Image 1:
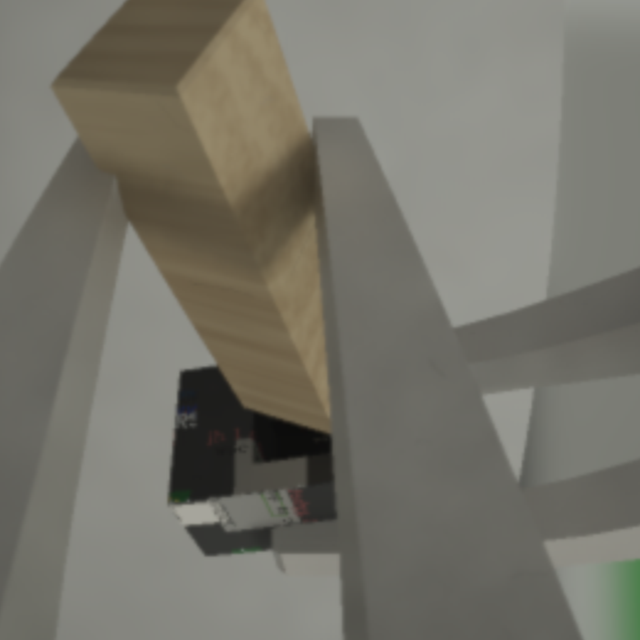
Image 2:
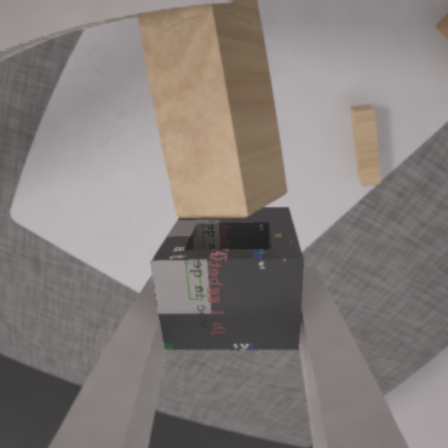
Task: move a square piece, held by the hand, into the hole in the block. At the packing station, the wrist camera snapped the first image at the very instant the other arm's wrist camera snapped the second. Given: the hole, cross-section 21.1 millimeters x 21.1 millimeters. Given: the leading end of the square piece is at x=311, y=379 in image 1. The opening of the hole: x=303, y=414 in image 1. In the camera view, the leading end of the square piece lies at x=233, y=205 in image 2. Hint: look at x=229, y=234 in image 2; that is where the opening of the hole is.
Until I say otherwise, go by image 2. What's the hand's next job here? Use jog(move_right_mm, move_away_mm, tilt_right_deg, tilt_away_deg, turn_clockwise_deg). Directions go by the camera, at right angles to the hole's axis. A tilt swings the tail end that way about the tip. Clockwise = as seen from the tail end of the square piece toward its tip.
jog(-1.3, 3.8, 8, -2, -29)
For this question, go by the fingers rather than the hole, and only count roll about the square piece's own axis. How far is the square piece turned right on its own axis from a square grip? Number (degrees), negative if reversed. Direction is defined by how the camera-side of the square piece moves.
-27
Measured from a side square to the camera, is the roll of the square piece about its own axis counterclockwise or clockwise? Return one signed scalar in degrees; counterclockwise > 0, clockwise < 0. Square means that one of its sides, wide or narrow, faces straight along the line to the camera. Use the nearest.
-35
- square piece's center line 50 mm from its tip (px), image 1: x=233, y=210
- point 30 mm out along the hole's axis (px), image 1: x=266, y=316
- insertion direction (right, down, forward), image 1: [0.26, 0.79, 0.55]
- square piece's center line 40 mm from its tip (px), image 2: x=205, y=45
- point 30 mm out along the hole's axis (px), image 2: x=225, y=119
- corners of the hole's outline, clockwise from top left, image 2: x=196, y=223, x=268, y=222, x=271, y=249, x=183, y=250
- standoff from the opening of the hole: 8.9 mm
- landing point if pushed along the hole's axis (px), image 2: x=235, y=239
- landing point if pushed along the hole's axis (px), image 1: x=320, y=405
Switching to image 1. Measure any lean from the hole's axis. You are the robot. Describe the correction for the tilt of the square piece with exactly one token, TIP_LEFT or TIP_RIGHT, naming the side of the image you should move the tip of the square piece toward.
TIP_LEFT
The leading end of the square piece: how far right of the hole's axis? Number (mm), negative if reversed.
4.0
